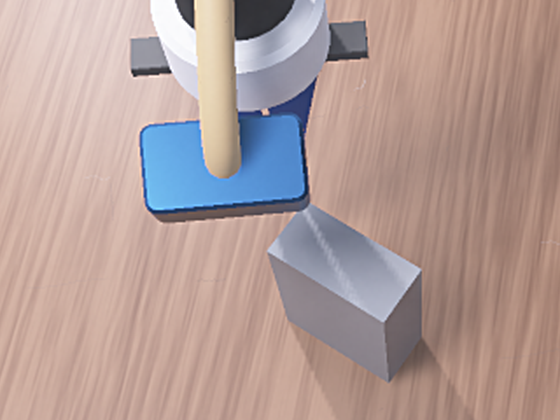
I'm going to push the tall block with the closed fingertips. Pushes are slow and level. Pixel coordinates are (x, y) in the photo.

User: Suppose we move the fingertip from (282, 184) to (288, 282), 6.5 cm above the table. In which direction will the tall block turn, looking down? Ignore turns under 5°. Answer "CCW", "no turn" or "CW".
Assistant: CCW
